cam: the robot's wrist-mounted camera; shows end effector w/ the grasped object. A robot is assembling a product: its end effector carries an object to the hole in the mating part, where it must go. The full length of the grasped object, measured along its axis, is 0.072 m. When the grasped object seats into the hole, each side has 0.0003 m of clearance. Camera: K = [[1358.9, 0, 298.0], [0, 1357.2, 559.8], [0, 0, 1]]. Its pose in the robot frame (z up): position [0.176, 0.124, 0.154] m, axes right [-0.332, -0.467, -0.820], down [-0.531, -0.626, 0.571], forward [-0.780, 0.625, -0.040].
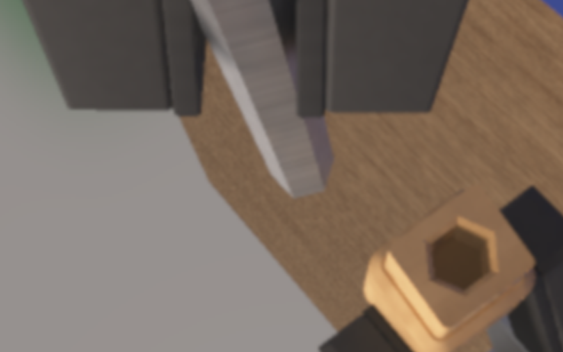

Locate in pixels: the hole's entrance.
(461, 256)
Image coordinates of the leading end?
(303, 167)
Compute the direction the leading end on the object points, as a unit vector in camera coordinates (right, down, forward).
[0.07, -0.09, 0.99]
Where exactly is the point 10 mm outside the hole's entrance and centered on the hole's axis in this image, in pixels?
(474, 235)
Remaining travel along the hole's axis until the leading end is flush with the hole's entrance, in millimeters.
Hard to tell when looking along the axis: about 0 to 10 mm. A side view would settle it.
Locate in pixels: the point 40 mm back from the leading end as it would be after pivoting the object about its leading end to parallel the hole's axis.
(297, 1)
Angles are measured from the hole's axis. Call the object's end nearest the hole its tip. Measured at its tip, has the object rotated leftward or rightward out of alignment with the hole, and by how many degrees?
Rightward, 4°
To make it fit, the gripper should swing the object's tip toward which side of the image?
Left
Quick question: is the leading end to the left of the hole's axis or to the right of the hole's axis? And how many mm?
left, 14.9 mm
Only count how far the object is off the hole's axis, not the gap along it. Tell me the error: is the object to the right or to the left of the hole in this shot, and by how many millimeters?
To the left, 14.9 millimeters
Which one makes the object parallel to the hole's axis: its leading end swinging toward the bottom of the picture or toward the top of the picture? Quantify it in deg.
down, 3°
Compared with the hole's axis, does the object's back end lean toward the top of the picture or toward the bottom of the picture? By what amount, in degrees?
down, 3°
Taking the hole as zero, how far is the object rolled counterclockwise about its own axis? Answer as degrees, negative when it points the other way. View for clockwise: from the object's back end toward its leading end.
-23
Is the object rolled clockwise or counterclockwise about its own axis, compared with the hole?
clockwise
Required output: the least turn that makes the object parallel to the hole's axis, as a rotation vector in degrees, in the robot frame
[3, 3, 0]
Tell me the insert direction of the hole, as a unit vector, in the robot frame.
[-0.76, 0.65, -0.07]
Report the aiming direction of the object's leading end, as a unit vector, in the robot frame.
[-0.75, 0.64, -0.15]
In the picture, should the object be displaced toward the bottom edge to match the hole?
Yes
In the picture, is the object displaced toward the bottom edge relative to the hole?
No
